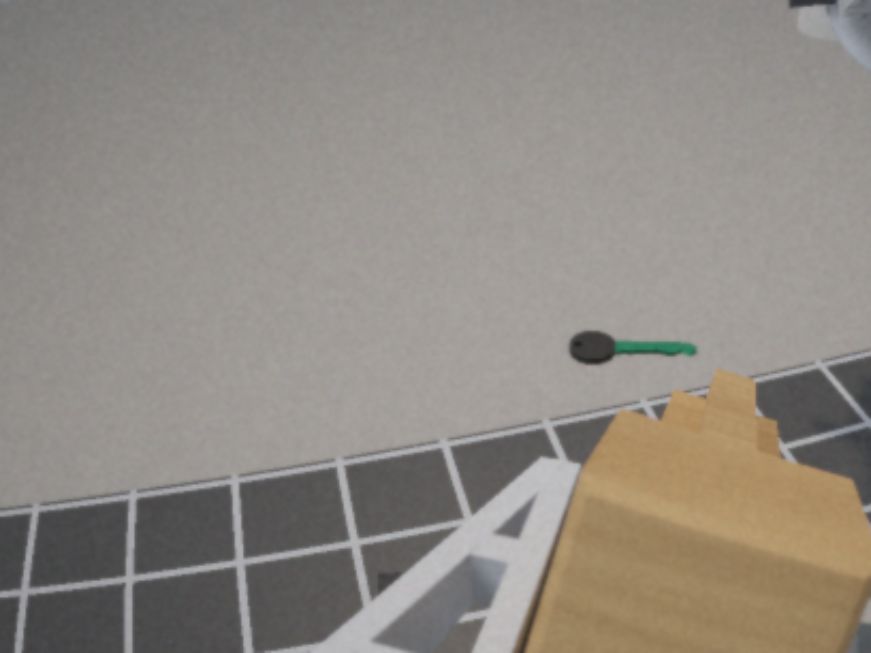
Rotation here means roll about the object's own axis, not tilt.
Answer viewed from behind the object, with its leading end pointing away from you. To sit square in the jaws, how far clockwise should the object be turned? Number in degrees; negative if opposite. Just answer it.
-8

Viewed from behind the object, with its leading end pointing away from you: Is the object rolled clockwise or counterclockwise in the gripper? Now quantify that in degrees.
8° clockwise

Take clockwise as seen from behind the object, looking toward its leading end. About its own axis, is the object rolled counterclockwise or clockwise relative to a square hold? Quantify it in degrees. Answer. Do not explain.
8° clockwise

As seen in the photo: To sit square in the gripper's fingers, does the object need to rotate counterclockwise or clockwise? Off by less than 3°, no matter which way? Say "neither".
Counterclockwise
